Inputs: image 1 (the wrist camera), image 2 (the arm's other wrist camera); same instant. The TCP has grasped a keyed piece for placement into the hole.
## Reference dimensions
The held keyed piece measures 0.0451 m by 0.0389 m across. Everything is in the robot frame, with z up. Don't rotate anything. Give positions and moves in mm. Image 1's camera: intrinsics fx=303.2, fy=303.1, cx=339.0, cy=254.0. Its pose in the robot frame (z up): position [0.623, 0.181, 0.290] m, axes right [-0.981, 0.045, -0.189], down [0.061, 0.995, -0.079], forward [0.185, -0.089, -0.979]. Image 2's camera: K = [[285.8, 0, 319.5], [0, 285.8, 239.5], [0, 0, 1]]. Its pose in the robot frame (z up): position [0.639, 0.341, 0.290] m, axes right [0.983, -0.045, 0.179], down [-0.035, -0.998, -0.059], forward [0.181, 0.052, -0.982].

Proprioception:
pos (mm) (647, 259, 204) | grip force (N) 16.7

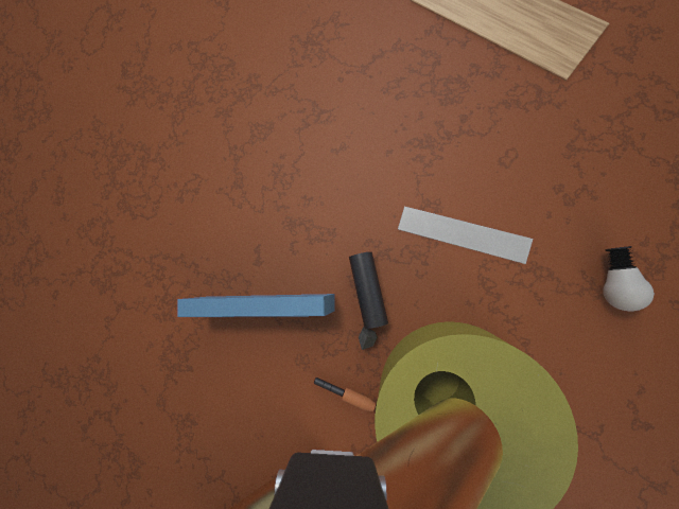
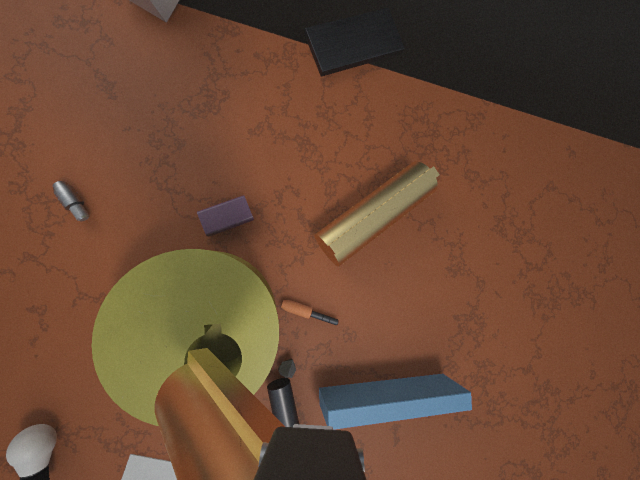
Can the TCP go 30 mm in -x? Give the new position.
(617, 259, 204)
